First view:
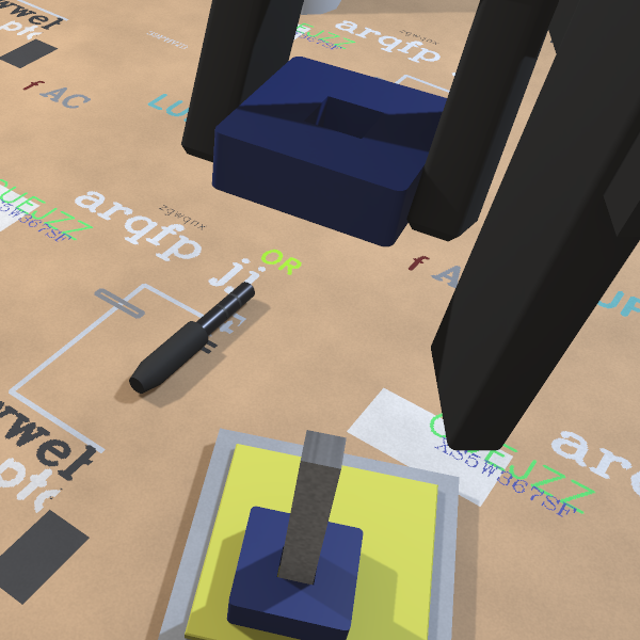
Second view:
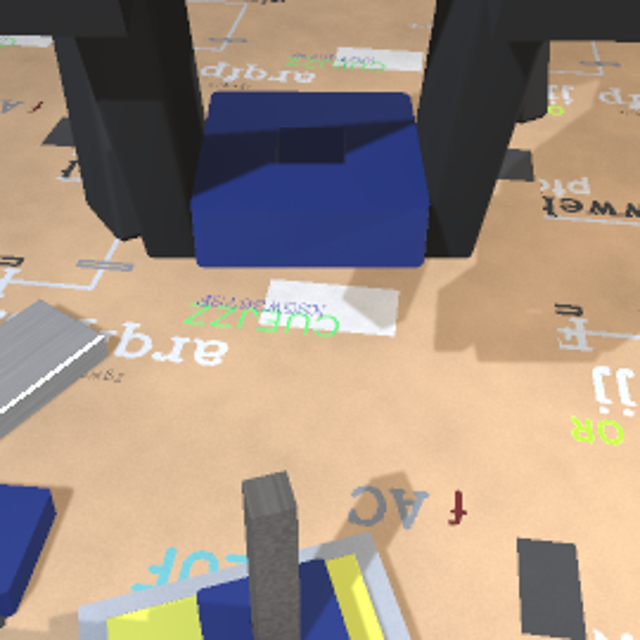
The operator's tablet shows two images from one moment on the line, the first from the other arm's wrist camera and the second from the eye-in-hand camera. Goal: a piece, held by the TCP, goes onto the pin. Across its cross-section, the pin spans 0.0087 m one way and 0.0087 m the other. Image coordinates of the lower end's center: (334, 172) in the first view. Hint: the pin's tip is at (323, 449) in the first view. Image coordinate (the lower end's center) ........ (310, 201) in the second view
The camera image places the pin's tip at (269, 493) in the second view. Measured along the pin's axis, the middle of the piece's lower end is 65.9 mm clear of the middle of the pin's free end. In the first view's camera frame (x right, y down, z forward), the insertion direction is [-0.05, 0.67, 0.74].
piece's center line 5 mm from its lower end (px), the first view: (339, 144)
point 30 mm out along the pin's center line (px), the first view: (345, 349)
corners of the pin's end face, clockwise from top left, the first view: (306, 429), (346, 437), (341, 469), (300, 460)
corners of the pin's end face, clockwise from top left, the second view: (241, 480), (286, 470), (297, 507), (251, 518)
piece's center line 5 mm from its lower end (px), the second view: (310, 173)
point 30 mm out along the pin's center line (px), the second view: (263, 378)
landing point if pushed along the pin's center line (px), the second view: (312, 494)
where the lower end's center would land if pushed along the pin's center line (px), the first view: (290, 433)

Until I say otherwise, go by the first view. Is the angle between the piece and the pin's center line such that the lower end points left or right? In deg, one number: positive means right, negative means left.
0

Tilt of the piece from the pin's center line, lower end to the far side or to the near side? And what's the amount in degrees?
near side, 2°

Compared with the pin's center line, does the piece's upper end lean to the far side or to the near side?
far side

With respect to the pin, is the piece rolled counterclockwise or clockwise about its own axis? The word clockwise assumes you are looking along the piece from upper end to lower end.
clockwise

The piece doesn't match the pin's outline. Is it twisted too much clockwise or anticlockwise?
clockwise

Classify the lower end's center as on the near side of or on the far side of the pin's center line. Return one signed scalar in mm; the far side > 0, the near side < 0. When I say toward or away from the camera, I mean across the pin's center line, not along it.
2.4

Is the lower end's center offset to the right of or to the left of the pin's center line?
left
